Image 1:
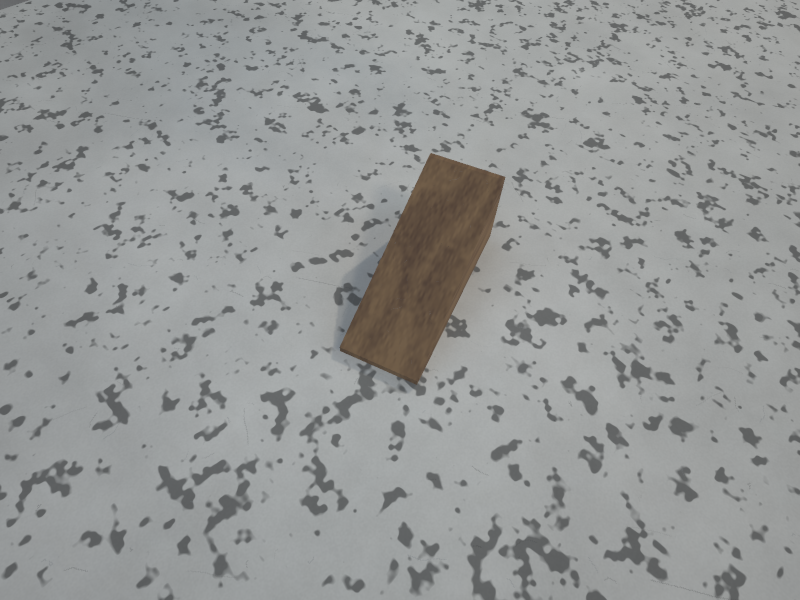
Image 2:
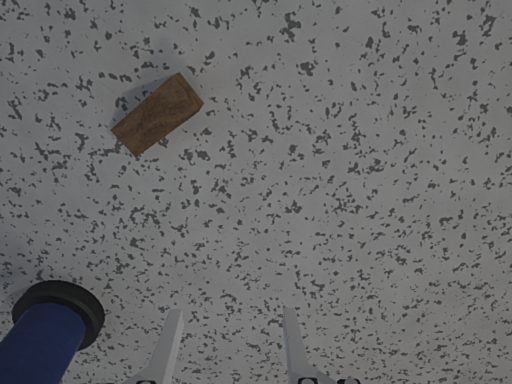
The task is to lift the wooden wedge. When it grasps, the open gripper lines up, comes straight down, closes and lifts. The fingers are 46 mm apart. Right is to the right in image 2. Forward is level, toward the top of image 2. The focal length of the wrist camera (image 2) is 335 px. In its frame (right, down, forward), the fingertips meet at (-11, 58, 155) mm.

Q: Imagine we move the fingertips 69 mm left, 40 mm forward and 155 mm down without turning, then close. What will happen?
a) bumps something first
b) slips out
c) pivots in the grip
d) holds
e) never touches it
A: b
